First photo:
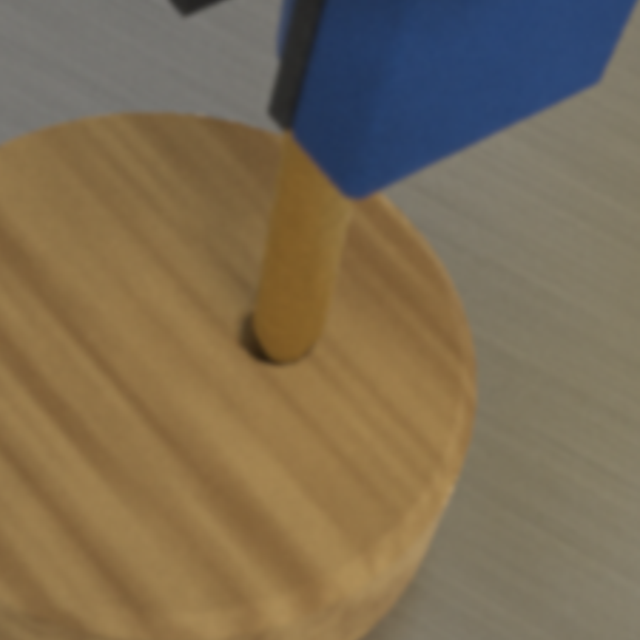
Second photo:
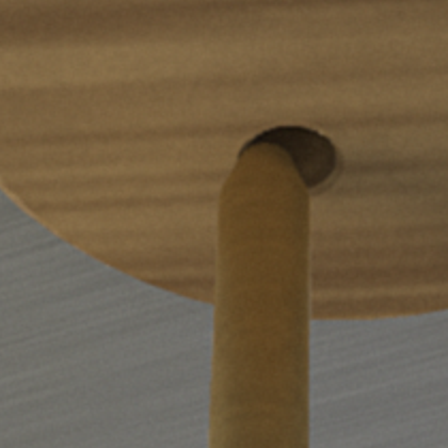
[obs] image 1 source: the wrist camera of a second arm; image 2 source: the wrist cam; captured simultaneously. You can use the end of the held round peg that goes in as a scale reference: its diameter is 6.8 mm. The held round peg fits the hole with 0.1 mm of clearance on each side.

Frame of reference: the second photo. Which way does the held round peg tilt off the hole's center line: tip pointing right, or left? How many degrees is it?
1° right

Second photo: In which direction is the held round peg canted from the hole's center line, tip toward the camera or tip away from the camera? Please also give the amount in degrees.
2° away

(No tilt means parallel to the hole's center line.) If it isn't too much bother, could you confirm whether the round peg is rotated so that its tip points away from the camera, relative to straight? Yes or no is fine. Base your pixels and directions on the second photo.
Yes
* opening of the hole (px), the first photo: [275, 331]
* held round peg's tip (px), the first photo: [284, 345]
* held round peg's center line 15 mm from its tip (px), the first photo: [303, 250]
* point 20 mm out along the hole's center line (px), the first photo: [306, 194]
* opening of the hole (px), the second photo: [290, 163]
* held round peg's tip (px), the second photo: [265, 162]
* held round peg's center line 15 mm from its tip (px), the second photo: [261, 309]
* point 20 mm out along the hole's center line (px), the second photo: [290, 370]
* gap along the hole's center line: 0.2 mm
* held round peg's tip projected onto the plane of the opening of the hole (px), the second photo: [265, 160]
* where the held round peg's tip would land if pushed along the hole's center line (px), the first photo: [283, 346]

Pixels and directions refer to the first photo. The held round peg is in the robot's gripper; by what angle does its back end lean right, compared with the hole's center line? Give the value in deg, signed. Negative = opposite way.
-1
